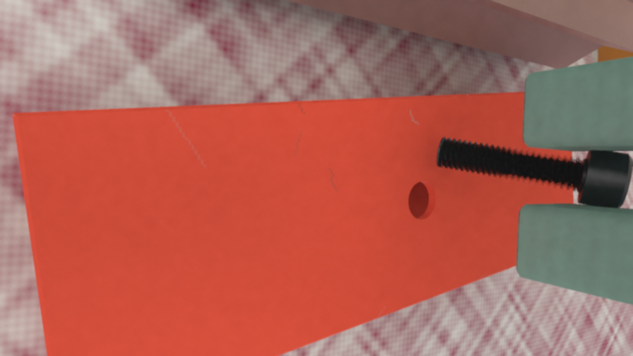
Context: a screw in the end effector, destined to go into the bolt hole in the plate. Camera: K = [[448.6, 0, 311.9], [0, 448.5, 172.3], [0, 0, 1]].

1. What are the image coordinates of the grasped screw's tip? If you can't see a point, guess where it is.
(440, 151)
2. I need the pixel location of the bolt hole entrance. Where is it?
(422, 200)
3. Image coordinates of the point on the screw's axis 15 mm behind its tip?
(546, 169)
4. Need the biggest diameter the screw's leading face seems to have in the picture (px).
31
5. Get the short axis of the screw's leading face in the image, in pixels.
6
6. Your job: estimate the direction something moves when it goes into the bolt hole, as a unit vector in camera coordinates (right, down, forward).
[-0.53, -0.03, 0.85]
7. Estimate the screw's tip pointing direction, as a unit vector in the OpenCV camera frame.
[-0.88, -0.19, 0.44]
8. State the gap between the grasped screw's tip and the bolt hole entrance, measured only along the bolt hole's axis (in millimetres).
2.8
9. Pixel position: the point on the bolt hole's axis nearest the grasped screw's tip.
(435, 201)
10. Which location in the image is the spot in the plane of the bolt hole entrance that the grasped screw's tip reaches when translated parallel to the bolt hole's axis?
(427, 151)
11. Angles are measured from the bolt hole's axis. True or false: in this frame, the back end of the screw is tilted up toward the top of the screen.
False
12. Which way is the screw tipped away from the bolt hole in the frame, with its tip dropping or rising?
rising
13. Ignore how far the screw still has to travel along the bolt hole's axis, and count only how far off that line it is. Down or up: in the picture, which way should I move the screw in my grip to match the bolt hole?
down
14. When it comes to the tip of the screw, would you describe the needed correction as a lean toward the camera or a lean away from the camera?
Away
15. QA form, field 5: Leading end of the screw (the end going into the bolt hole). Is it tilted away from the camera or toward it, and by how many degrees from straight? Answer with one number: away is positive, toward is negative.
-31°
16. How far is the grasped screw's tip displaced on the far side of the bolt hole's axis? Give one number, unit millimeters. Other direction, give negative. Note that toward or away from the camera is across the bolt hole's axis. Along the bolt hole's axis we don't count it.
+0.5
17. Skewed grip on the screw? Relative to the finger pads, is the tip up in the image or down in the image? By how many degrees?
8° up
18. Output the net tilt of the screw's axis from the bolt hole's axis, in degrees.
32
